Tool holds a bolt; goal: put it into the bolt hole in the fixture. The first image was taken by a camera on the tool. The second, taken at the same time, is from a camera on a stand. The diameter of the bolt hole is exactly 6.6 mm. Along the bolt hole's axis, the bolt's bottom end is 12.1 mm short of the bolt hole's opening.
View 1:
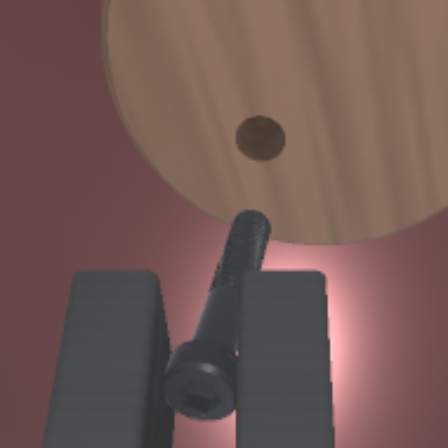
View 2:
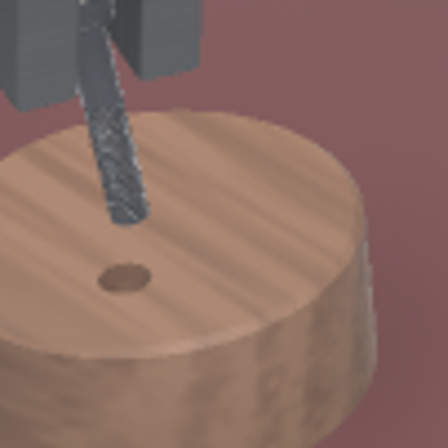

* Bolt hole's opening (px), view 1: [260, 139]
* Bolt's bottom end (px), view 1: [252, 226]
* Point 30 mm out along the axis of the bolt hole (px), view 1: [236, 290]
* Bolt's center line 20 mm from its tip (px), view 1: [221, 324]
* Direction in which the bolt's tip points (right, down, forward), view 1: [0.15, -0.66, 0.74]
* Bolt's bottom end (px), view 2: [130, 215]
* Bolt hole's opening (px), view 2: [125, 278]
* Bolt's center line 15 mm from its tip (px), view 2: [104, 108]
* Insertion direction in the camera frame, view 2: [0.02, 0.85, 0.53]
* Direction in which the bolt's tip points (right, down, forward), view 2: [0.13, 0.86, 0.49]
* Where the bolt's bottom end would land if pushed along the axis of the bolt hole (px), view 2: [140, 298]
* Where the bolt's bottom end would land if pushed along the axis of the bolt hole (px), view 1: [260, 172]
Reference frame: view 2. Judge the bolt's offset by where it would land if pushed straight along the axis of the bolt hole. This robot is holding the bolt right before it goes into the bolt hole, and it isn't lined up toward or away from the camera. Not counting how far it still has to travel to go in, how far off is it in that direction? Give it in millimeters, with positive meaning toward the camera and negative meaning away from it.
+4.7 mm
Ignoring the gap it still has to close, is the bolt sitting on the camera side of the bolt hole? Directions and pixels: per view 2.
Yes
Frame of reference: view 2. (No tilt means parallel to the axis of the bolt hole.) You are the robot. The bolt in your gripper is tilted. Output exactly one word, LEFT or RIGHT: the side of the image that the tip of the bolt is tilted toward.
RIGHT
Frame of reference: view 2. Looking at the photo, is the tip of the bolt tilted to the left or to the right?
To the right.
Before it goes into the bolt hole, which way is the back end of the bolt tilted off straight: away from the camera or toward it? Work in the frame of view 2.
The back end is tilted 3° away from the camera.
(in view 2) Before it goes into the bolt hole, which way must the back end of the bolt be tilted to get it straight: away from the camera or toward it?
The back end must be tilted 3° toward the camera.
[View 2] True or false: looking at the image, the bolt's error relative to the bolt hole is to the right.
True
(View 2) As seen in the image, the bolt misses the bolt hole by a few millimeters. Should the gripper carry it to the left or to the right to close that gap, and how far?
To the left, 1.6 mm
